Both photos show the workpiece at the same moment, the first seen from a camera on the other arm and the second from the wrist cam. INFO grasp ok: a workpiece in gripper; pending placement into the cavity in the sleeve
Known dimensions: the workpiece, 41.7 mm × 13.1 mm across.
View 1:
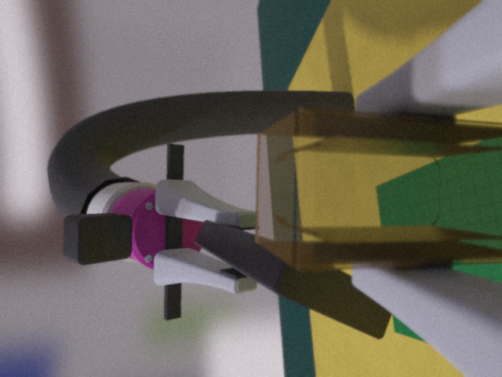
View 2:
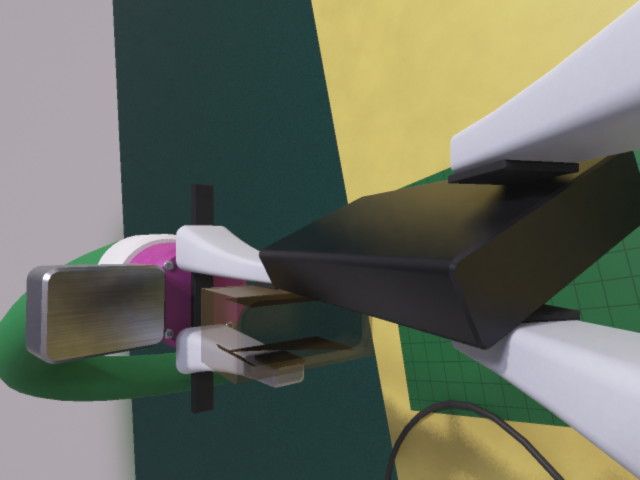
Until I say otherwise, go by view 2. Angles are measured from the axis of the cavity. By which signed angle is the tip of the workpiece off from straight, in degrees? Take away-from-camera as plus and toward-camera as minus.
+11°

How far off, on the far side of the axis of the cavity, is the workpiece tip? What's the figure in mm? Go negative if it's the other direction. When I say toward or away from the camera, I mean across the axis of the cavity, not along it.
-6.0

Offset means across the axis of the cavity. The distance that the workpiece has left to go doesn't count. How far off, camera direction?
6.0 mm too close to the camera.

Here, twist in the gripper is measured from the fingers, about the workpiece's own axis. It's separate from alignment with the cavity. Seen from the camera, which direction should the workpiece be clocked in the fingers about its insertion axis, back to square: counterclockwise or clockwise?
clockwise

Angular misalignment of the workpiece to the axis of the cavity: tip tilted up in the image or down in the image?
up

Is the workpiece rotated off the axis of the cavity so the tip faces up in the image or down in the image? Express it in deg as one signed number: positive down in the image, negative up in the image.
-2

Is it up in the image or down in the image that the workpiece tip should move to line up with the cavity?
down

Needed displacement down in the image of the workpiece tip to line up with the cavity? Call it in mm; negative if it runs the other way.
+29.0

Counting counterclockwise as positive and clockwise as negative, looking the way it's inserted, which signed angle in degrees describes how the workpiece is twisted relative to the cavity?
26°
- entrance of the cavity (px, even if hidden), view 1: (357, 190)
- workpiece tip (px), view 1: (341, 296)
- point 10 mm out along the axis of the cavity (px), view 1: (338, 189)
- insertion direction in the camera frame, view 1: [0.23, 0.01, -0.97]
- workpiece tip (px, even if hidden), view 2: (322, 240)
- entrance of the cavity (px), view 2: (312, 330)
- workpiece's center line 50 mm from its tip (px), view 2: (422, 238)
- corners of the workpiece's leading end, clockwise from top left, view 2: (258, 252), (364, 196), (378, 229), (275, 288)
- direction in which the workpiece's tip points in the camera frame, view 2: [-0.42, 0.01, 0.91]
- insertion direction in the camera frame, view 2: [-0.58, 0.00, 0.82]
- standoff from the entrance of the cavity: 6.3 mm
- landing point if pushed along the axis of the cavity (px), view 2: (311, 240)
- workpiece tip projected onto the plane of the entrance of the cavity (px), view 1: (353, 304)
